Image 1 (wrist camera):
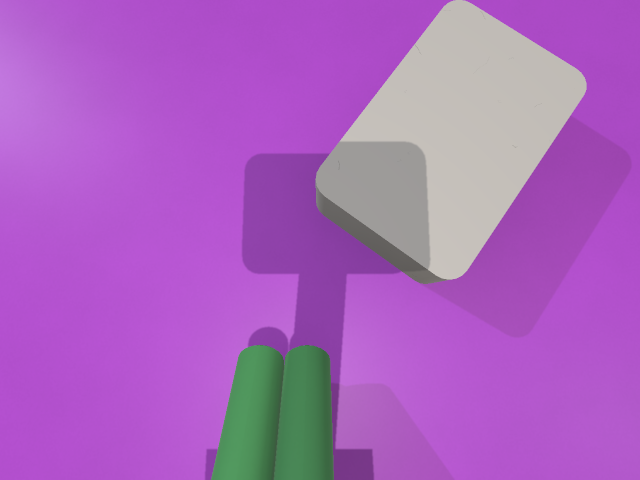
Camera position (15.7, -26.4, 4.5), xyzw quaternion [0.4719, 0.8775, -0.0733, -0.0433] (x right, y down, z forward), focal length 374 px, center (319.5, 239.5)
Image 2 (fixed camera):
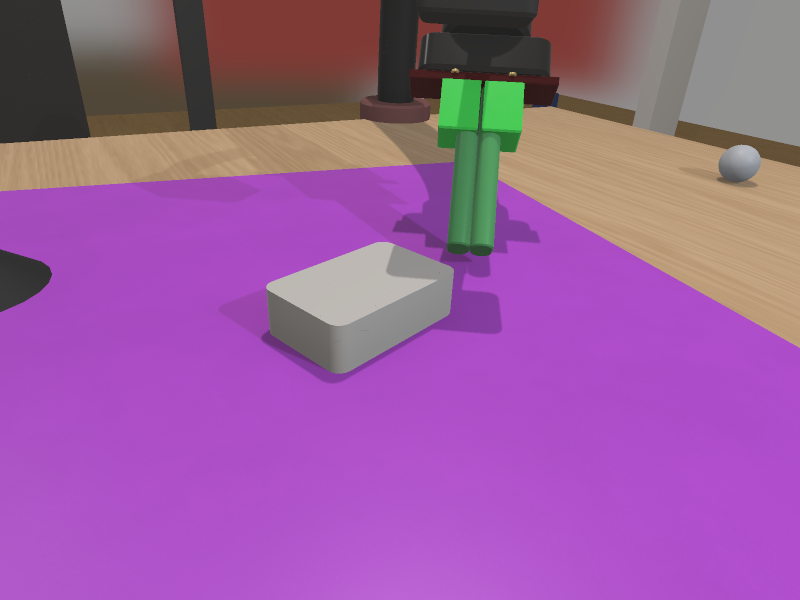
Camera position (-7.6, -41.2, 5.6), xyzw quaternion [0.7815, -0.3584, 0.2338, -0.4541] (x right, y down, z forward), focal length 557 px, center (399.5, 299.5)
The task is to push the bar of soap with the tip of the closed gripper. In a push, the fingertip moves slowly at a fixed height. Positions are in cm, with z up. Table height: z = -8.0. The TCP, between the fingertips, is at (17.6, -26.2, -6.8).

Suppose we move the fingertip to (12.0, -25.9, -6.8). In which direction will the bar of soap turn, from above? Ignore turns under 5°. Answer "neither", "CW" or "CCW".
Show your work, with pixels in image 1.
The push goes from (285, 365) to (393, 213).
In image 1, it goes mostly up.
The center of mass is at (441, 146).
The push's line passes through the center of mass.
Pushing up, through the center of mass, slides it with almost no turn.
Answer: neither

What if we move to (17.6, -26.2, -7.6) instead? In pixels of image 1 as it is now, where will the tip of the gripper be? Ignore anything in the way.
(287, 361)

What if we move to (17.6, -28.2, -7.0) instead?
(228, 325)

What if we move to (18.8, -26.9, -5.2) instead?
(228, 401)

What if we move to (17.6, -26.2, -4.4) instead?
(275, 382)
